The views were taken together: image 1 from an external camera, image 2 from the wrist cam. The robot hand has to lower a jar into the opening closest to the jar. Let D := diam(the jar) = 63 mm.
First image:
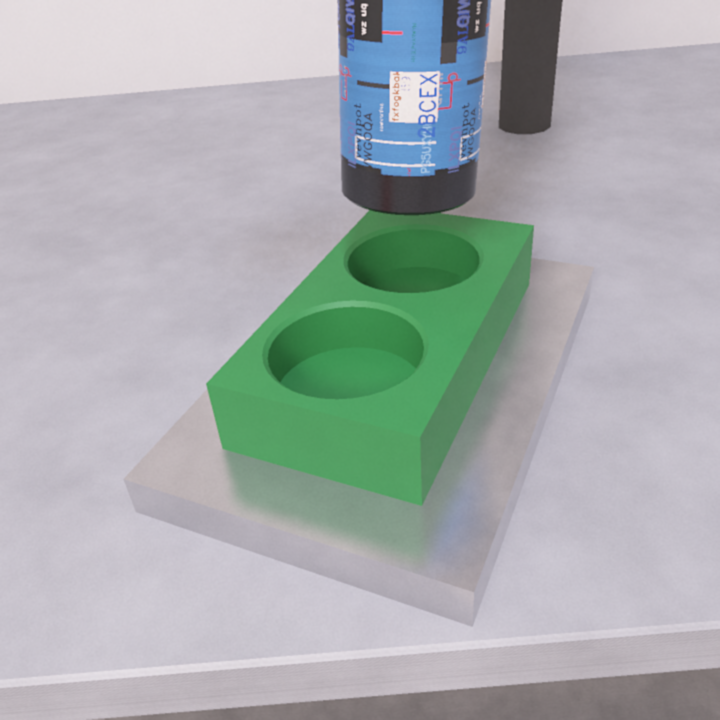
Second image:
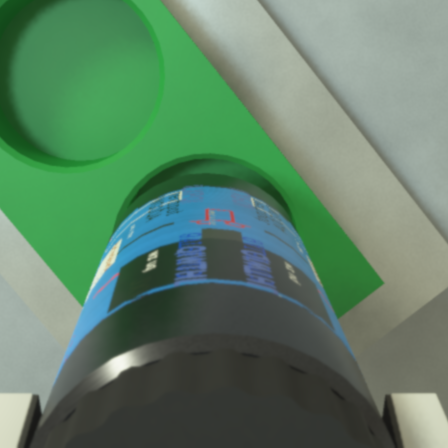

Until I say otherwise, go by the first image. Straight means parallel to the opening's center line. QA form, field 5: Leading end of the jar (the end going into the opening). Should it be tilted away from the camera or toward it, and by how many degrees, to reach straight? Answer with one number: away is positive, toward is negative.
4.6°

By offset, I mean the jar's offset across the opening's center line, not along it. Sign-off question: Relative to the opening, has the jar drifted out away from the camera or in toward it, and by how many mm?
In toward the camera, 0.7 mm

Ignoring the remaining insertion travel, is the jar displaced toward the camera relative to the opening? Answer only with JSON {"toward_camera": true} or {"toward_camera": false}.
{"toward_camera": true}

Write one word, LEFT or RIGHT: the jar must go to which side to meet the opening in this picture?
RIGHT

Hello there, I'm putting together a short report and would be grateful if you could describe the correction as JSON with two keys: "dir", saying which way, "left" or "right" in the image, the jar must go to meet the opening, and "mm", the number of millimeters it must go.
{"dir": "right", "mm": 1.4}

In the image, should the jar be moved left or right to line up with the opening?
Right

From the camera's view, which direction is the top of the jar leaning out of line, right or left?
Right

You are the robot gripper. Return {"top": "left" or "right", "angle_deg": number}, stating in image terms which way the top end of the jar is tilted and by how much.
{"top": "right", "angle_deg": 3.3}
